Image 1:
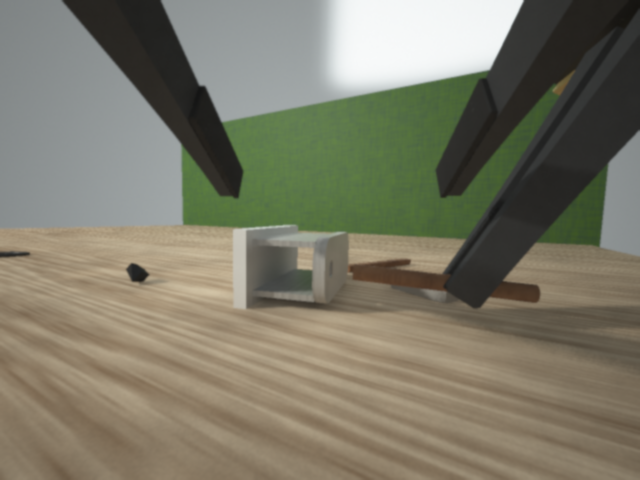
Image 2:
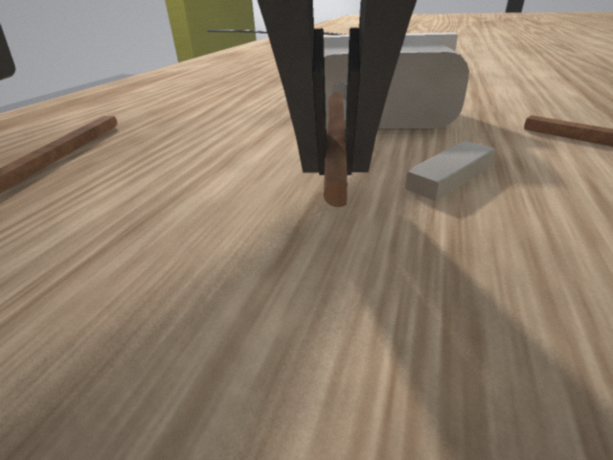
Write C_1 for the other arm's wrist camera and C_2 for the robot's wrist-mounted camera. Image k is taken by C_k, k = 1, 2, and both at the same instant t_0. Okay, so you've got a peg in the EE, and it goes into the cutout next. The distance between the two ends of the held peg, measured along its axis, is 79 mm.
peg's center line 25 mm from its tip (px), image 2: [338, 121]
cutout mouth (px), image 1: [331, 268]
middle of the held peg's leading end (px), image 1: [353, 272]
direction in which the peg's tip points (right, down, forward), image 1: [-0.97, -0.09, 0.24]
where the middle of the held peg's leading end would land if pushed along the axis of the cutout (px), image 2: [338, 94]
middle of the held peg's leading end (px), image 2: [337, 100]
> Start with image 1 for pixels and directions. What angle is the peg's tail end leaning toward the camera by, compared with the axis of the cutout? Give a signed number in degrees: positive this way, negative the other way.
-1
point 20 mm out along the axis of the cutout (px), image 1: [370, 271]
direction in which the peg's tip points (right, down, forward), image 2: [0.05, -0.60, 0.80]
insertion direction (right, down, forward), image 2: [0.06, -0.55, 0.83]
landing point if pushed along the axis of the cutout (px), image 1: [330, 270]
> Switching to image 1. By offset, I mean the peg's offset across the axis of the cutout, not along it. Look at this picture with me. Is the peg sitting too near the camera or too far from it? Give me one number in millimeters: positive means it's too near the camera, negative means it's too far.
+1.3 mm
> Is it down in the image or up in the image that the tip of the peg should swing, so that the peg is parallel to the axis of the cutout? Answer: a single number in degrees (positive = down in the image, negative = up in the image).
3
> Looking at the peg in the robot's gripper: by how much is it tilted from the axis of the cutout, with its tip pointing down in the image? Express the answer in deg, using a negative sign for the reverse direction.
-3
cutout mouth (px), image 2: [341, 93]
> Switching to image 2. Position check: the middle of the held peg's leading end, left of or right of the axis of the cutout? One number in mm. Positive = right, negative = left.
-1.4
